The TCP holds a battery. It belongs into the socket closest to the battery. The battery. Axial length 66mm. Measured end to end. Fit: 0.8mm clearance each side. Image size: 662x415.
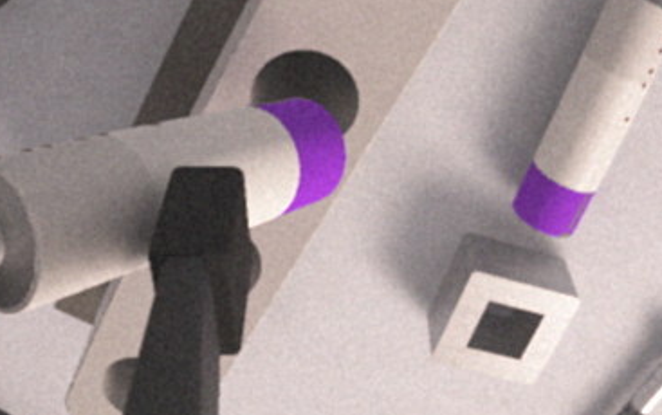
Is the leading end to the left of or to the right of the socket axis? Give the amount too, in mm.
0.5 mm right

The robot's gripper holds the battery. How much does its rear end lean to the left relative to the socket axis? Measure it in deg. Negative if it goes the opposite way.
32

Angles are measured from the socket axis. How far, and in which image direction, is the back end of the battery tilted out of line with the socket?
32° to the left

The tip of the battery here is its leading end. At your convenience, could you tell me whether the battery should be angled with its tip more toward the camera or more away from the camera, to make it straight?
Toward

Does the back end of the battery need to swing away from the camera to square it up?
Yes

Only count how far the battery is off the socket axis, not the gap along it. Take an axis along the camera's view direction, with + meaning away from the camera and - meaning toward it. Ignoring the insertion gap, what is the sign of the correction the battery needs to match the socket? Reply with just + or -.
-

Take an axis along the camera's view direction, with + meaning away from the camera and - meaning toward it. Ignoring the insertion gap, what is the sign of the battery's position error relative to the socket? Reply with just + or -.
+
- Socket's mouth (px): (304, 101)
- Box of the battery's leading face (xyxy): [257, 97, 347, 203]
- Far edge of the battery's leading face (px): (289, 199)
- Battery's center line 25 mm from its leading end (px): (207, 176)
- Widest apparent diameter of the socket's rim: 110 px
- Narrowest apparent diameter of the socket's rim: 100 px
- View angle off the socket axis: 23 deg
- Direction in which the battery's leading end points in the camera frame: [0.50, -0.19, 0.85]
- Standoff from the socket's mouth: 12.2 mm
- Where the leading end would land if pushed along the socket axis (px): (304, 121)
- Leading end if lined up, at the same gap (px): (300, 129)
